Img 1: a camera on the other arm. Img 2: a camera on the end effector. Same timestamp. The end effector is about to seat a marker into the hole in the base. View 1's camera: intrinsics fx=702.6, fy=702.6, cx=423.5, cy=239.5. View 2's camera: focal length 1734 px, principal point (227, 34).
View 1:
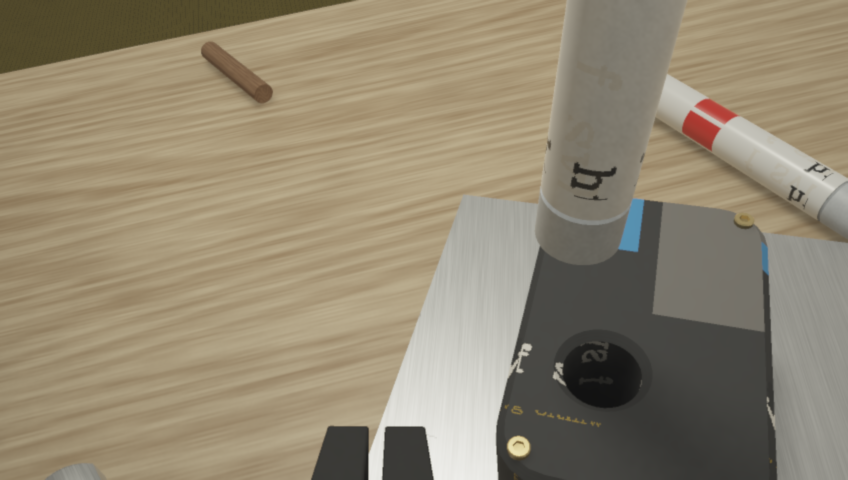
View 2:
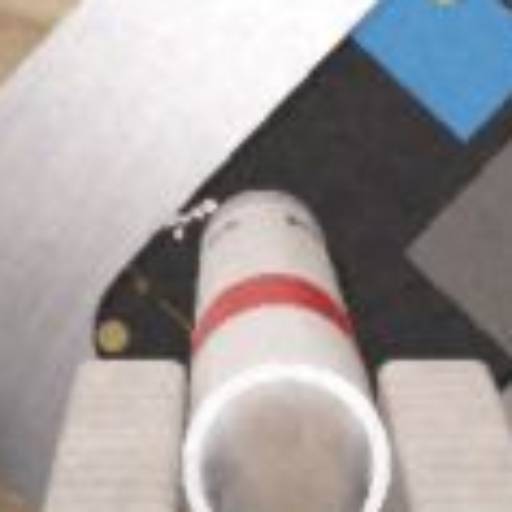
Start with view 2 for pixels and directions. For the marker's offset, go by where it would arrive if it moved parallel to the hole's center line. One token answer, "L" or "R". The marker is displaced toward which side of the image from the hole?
L
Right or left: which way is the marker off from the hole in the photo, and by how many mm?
Left, 1 mm
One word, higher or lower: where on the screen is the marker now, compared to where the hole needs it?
higher
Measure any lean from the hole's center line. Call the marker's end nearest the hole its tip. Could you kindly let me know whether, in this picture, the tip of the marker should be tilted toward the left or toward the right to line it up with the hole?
The tip should be tilted toward the right.
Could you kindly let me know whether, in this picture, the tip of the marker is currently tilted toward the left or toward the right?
The tip is tilted toward the left.
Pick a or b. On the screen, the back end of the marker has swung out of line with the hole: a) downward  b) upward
a
